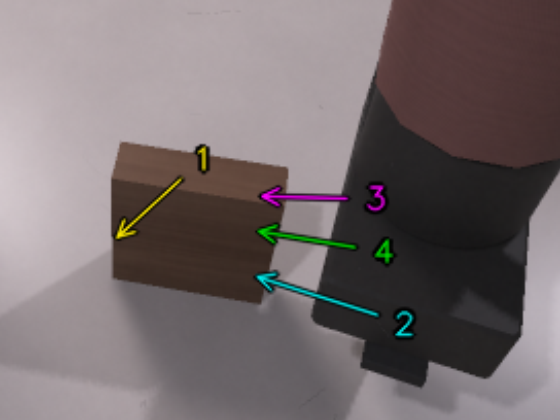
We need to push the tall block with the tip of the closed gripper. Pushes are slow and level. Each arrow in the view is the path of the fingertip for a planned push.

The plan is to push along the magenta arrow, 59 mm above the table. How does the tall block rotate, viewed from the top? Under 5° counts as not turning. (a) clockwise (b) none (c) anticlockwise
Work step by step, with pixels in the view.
The push goes from (347, 198) to (262, 196).
In the view, it goes mostly left.
The center of mass is at (194, 227). Projected to the push's height, it's at (198, 194).
The push's line passes through the center of mass.
Pushing left, through the center of mass, slides it with almost no turn.
Answer: b
